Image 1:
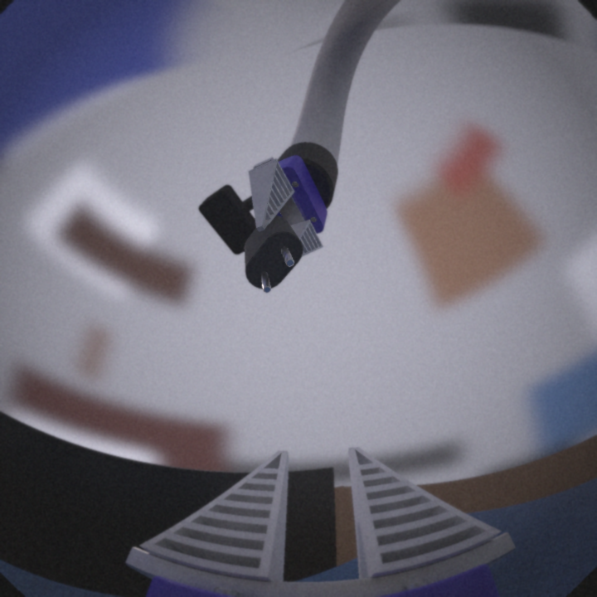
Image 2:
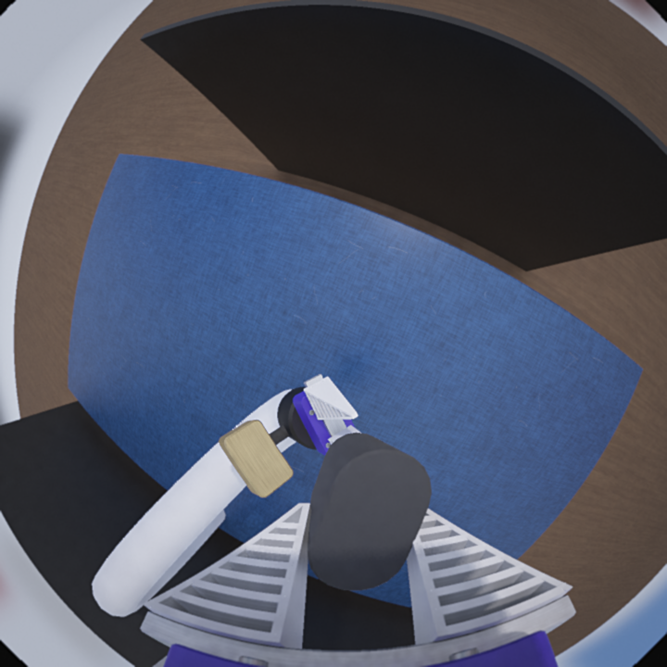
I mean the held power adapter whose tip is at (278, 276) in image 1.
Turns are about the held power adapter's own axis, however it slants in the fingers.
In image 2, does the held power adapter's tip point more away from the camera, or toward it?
away
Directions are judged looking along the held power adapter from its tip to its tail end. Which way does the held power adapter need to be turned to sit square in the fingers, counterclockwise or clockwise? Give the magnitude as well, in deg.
clockwise, 21°
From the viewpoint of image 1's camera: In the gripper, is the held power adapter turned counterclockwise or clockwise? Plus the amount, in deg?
counterclockwise, 21°
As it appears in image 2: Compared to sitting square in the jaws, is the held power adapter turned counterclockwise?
no
